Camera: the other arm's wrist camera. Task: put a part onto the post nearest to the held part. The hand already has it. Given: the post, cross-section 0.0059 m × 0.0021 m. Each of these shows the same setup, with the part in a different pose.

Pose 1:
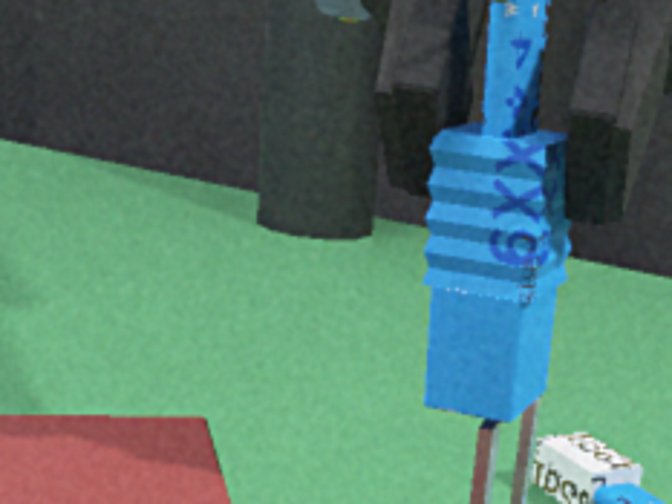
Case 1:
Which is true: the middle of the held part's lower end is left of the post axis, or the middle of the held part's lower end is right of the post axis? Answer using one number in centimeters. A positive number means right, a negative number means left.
-0.09

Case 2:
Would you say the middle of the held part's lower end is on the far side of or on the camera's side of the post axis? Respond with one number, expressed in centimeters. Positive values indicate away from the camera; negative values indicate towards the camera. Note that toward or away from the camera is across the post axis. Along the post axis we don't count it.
0.10
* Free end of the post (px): [490, 422]
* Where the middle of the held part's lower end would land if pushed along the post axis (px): [484, 419]

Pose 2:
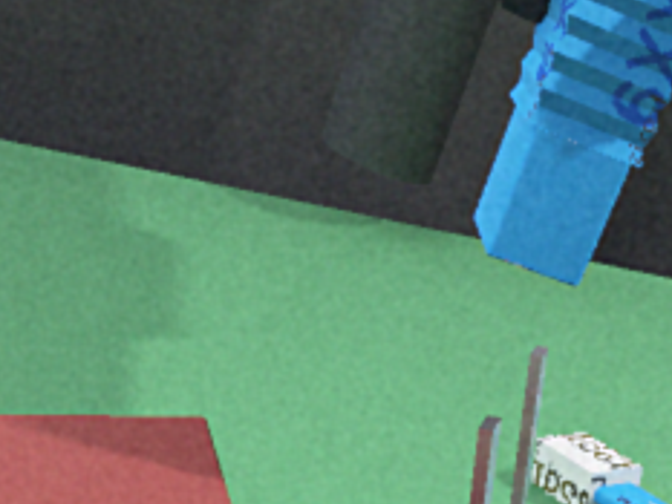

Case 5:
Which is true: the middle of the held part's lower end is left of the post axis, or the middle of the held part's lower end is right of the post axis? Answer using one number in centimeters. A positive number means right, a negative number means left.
0.16

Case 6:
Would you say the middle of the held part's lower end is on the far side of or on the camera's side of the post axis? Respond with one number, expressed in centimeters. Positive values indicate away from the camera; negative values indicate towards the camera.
-0.01
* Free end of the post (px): [490, 422]
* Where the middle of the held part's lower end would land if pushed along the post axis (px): [502, 424]

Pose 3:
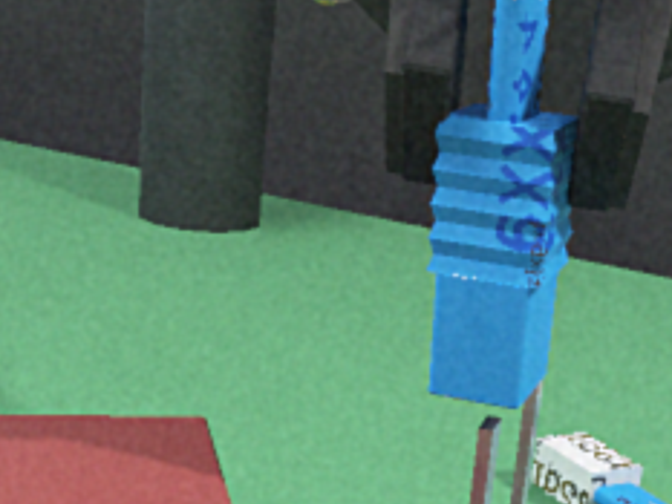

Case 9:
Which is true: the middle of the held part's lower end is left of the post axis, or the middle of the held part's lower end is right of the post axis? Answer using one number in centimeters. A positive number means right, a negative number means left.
-0.08

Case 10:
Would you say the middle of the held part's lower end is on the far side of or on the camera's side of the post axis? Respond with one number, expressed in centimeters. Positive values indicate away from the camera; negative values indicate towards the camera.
0.10
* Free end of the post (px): [490, 422]
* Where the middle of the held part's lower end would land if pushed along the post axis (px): [484, 419]

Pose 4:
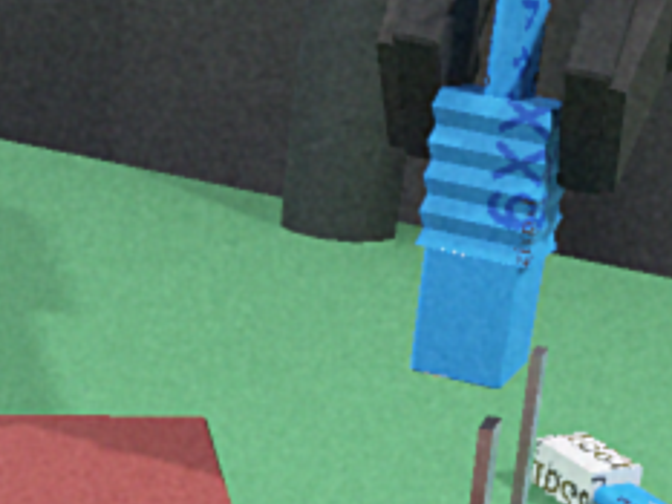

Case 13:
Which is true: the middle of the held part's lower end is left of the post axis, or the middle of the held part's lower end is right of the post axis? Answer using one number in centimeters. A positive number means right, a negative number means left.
-0.36

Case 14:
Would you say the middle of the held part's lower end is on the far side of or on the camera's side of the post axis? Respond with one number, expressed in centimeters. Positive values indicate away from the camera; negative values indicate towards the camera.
0.14
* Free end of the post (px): [490, 422]
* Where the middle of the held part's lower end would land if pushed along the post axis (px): [464, 416]

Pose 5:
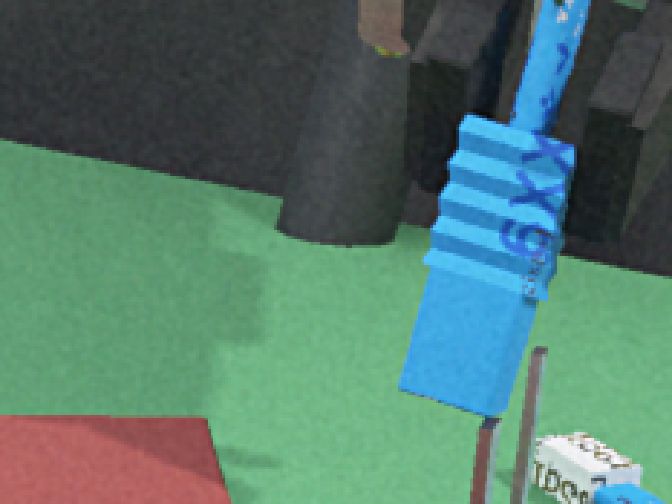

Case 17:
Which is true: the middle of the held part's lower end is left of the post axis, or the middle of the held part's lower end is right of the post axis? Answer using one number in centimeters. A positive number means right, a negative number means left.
-0.53

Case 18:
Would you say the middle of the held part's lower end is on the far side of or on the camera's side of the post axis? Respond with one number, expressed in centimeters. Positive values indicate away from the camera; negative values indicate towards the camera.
-0.28
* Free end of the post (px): [490, 422]
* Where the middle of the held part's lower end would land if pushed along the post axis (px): [451, 425]

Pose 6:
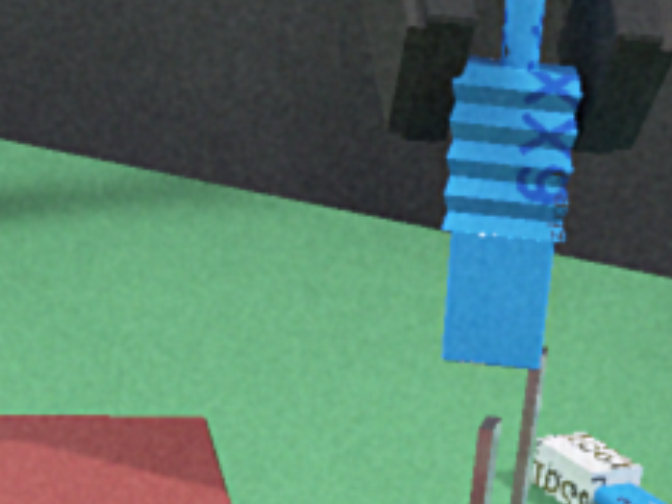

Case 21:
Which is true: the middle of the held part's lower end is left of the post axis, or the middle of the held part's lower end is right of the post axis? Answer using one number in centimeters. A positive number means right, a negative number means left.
-0.09

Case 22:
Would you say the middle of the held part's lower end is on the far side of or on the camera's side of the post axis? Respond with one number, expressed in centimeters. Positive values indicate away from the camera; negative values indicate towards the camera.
-0.24
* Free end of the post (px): [490, 422]
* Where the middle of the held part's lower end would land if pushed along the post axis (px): [482, 427]

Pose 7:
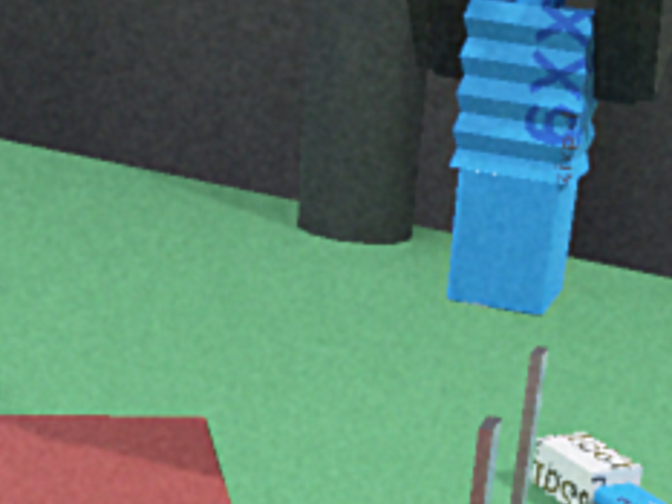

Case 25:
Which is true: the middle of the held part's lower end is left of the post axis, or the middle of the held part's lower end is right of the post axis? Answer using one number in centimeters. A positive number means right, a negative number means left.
0.00

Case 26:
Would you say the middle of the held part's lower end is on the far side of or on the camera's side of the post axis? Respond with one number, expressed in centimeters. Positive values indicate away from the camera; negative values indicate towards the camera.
0.00
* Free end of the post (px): [490, 422]
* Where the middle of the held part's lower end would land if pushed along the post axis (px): [490, 422]

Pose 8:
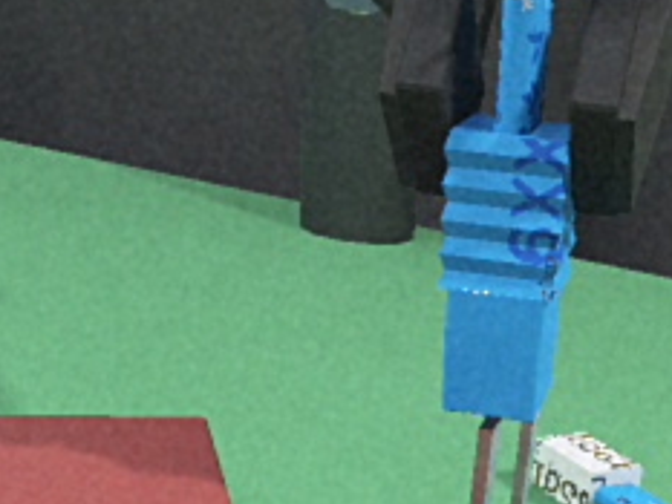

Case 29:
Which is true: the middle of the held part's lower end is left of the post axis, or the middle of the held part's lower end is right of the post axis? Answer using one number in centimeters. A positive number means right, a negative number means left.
0.06

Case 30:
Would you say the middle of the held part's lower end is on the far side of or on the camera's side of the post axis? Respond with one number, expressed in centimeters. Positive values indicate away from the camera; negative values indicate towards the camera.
-0.11
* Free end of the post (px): [490, 422]
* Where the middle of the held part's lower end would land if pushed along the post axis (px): [493, 426]
